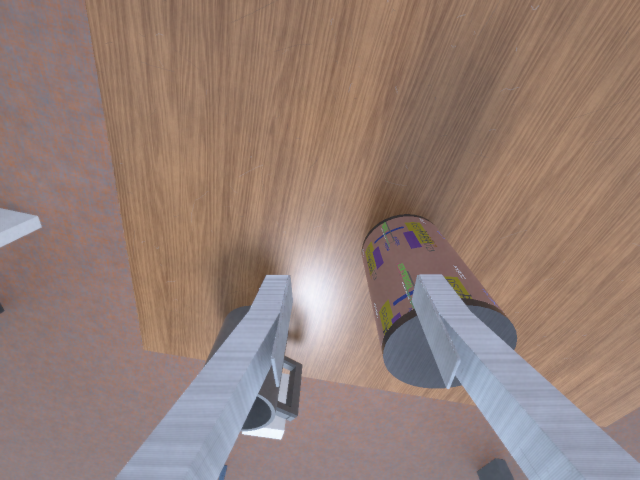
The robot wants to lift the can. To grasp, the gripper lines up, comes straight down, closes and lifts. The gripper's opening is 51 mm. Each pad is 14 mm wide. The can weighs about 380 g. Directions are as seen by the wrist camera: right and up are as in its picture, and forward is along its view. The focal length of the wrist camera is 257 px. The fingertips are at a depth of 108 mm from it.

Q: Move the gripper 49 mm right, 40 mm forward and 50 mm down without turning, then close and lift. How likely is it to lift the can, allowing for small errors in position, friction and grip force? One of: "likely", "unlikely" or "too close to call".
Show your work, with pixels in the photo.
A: Open fingertips: (383, 362) and (474, 363)
Their height above the table: 114 mm
Way in: clear.
Between the pads: nothing. They close 4 mm short of it.
Answer: unlikely

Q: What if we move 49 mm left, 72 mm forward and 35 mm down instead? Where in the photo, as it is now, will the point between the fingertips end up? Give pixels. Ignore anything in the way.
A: (269, 319)

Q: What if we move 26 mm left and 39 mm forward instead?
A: (297, 275)

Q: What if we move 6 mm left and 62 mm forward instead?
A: (331, 270)
